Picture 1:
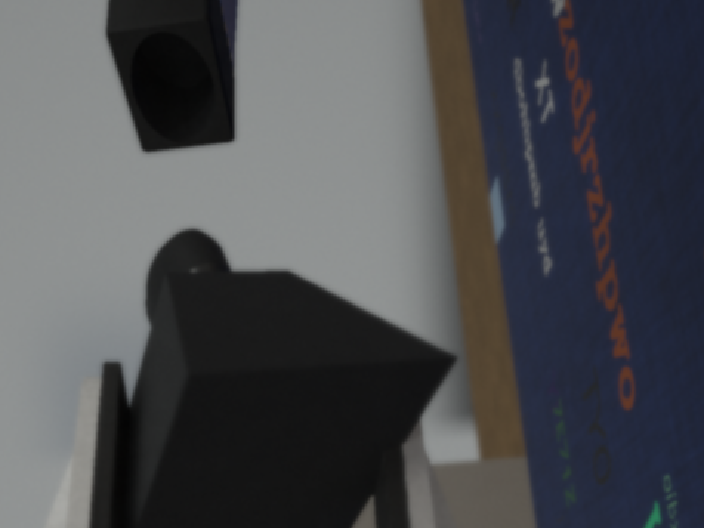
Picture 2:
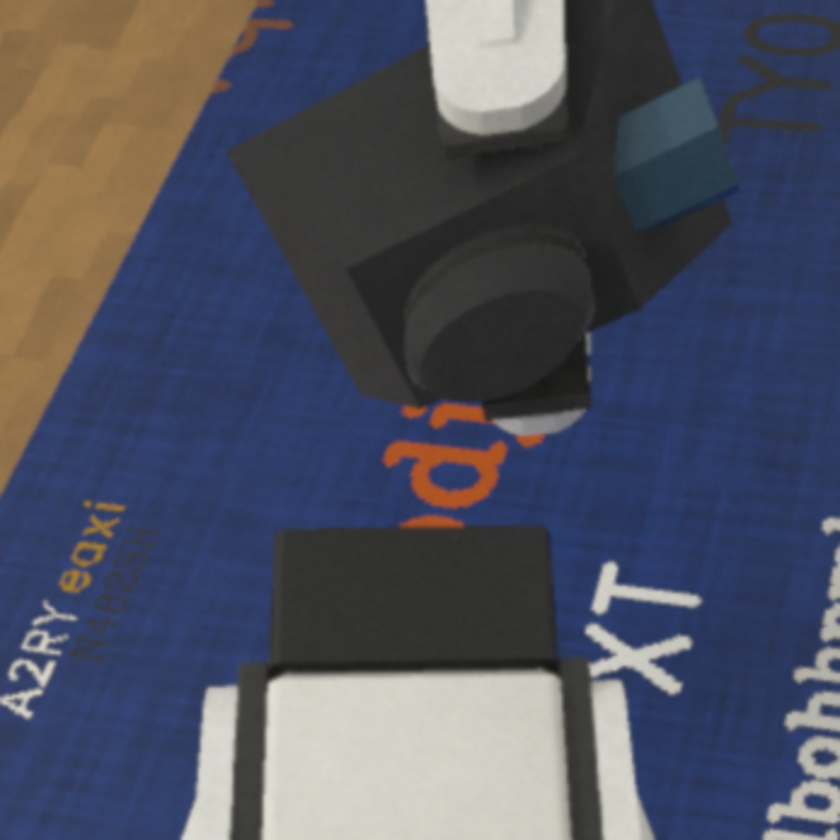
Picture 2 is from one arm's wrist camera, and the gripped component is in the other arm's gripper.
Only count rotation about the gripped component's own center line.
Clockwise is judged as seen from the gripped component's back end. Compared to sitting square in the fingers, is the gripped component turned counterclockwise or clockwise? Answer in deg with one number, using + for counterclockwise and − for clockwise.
-17
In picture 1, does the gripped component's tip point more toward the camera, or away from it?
away
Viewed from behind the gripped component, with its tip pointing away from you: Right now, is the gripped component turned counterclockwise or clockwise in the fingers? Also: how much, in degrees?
clockwise, 17°
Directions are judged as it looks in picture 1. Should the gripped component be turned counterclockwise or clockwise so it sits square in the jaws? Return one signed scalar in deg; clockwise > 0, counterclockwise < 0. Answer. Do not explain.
-17
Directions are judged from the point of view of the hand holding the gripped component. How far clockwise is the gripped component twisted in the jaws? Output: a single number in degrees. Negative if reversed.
17
